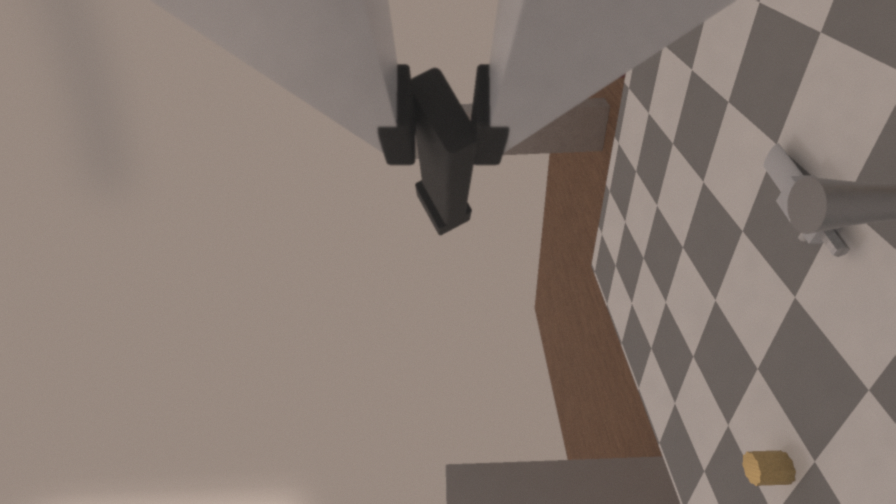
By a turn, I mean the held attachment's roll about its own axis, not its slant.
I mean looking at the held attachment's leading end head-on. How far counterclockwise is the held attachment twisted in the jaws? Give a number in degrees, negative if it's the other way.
-28

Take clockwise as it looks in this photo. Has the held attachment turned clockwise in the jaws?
no

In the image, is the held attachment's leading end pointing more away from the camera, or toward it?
away

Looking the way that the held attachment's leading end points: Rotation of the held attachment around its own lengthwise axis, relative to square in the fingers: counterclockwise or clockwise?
counterclockwise

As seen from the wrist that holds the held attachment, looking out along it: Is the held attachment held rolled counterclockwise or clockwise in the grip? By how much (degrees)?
28° counterclockwise
